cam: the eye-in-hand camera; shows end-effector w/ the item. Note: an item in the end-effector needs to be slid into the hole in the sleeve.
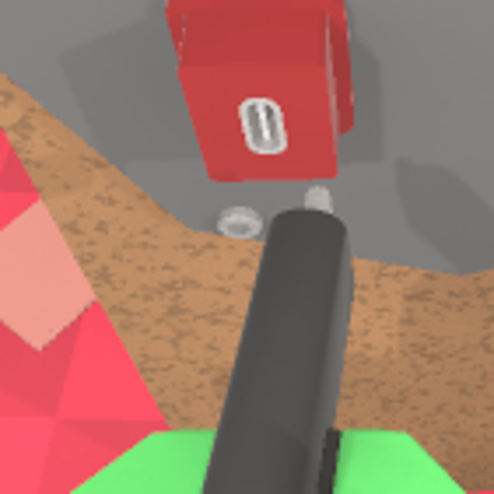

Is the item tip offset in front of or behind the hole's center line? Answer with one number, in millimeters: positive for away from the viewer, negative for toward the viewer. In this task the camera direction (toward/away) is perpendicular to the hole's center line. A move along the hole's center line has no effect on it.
6

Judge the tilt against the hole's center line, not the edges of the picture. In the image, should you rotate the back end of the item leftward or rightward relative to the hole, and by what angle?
Rightward, 7°

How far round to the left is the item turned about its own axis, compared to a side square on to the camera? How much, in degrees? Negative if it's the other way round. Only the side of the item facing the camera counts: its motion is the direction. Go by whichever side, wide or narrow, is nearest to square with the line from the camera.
15

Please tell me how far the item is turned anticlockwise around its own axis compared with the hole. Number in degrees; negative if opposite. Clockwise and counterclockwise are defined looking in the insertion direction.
3

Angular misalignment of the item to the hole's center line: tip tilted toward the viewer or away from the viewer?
Away

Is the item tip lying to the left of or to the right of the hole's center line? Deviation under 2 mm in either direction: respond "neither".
Right

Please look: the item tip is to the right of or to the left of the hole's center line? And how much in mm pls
Right, 7 mm
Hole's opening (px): (263, 127)
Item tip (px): (322, 212)
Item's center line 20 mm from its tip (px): (295, 348)
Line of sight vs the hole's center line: 53°
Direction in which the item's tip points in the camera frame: [0.00, -0.66, 0.76]
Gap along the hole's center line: 8 mm
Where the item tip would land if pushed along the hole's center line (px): (323, 159)
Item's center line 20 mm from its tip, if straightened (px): (318, 376)
